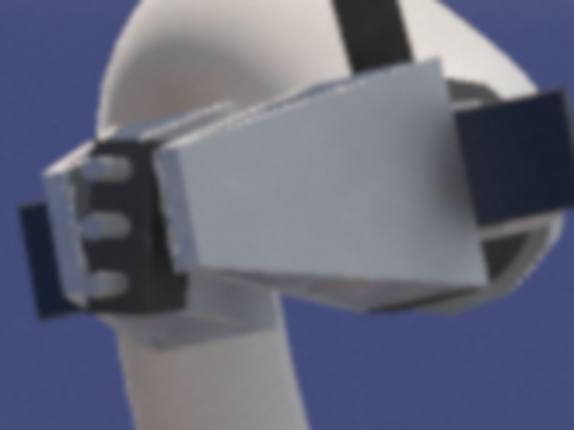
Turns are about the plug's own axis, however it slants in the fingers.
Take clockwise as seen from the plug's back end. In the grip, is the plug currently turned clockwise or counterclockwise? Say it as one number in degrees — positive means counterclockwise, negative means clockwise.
13

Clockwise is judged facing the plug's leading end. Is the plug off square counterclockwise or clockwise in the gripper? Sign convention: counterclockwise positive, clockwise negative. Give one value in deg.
-13

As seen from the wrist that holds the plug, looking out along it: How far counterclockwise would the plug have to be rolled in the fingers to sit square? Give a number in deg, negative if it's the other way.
-13

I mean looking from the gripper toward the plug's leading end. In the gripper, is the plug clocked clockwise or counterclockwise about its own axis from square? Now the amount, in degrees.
13° counterclockwise
